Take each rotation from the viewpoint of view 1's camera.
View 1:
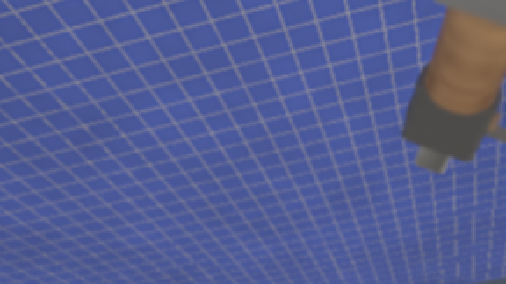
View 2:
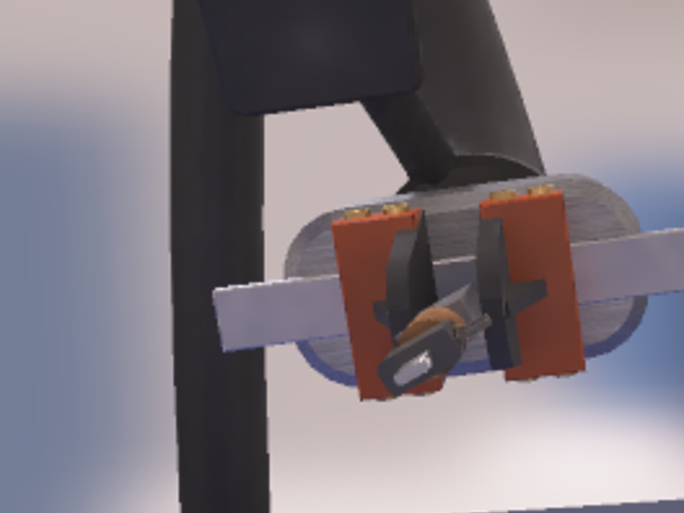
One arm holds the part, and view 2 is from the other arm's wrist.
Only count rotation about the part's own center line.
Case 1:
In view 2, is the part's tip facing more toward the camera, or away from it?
toward

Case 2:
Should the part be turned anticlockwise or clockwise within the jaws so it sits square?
anticlockwise
